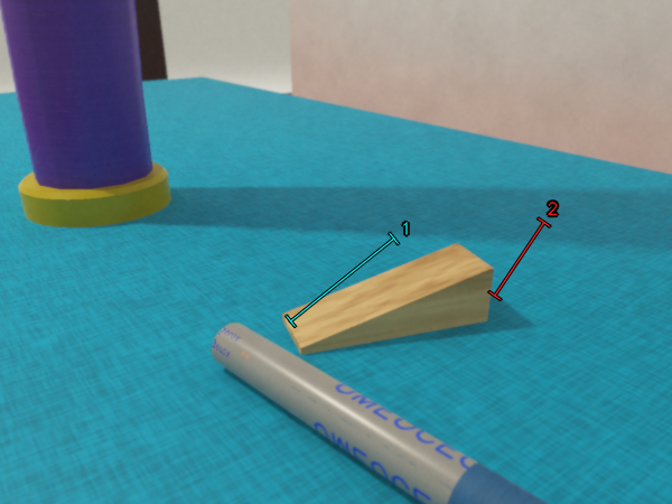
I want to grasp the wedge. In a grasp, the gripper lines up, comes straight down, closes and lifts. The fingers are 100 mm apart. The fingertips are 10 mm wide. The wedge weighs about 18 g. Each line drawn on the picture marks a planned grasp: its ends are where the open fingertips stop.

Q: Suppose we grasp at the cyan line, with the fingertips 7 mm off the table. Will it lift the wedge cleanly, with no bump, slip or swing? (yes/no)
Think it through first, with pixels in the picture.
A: Open fingertips: (290, 321) and (393, 238)
Way in: clear.
The fingers overlap it by 2 mm from their tips.
They meet a corner or a slope.
That's too steep for friction to hold.
Answer: no
